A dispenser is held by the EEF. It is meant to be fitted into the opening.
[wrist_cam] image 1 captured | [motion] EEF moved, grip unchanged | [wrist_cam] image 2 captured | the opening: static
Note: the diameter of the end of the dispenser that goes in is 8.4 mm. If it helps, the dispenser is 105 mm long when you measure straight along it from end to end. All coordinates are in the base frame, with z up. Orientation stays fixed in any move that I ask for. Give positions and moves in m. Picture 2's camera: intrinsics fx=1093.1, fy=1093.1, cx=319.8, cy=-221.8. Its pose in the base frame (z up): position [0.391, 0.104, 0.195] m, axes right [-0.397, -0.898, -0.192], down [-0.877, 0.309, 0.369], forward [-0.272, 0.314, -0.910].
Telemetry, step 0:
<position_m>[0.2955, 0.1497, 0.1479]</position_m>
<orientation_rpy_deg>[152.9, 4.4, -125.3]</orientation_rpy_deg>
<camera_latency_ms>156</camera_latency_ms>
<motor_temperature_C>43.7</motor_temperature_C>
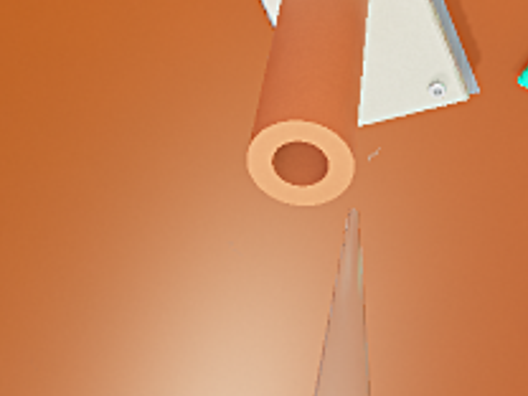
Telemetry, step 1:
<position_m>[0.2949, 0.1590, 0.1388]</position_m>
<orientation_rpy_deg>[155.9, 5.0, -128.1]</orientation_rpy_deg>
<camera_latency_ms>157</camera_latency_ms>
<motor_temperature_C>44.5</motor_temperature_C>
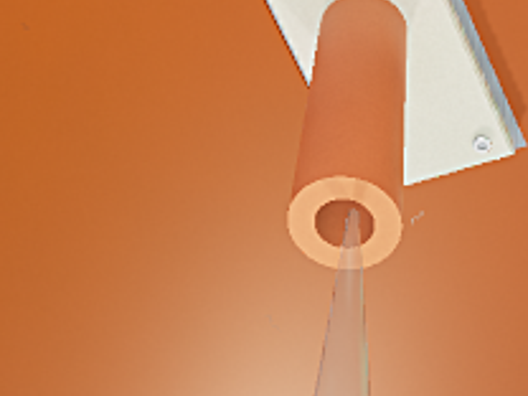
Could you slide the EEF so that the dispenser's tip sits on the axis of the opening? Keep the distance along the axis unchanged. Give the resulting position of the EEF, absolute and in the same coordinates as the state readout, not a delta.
[0.2933, 0.1612, 0.1390]
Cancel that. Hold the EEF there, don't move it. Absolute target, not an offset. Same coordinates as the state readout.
[0.2949, 0.1590, 0.1388]
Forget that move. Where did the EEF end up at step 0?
[0.2955, 0.1497, 0.1479]
